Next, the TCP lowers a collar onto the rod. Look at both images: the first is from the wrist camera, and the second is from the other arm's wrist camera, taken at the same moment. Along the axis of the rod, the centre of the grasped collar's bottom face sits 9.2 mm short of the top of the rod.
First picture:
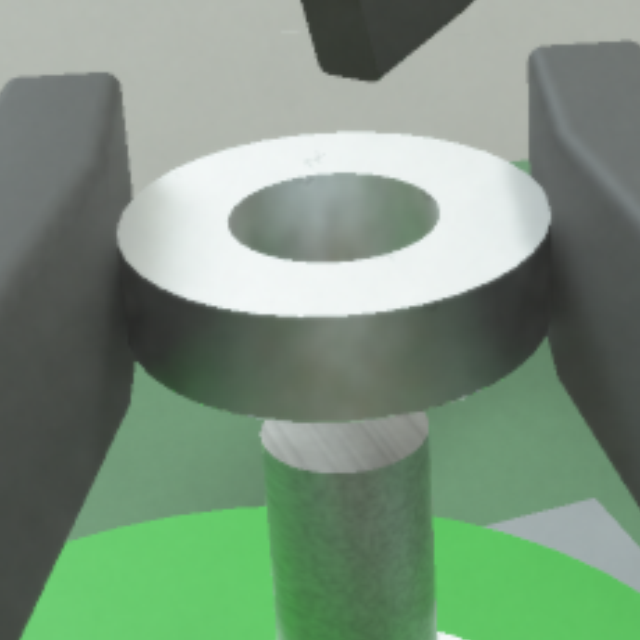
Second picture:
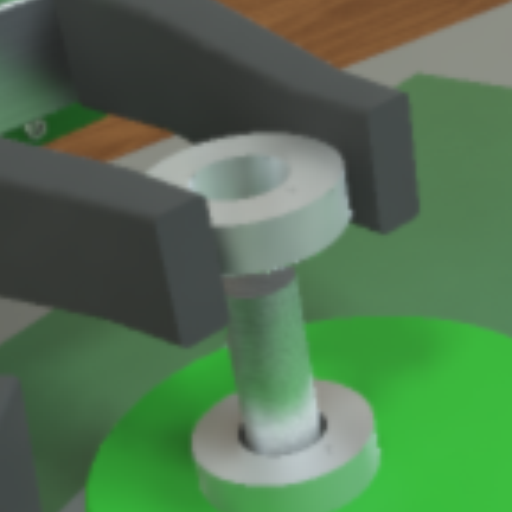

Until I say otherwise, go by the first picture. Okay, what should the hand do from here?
It's lined up and straight, so slide it straight on.
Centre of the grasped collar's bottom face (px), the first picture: (339, 317)
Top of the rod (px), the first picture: (344, 428)
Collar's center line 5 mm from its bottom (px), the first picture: (336, 257)
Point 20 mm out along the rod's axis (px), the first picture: (330, 189)
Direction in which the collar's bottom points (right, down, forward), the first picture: [0.04, 0.91, 0.42]
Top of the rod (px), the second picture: (255, 277)
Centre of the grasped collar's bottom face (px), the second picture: (248, 226)
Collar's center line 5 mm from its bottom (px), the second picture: (243, 197)
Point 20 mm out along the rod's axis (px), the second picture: (234, 161)
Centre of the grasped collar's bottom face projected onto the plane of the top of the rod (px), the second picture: (257, 279)
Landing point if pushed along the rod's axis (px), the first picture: (345, 424)
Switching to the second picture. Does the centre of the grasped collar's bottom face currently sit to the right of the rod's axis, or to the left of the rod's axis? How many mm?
Right, 0.3 mm
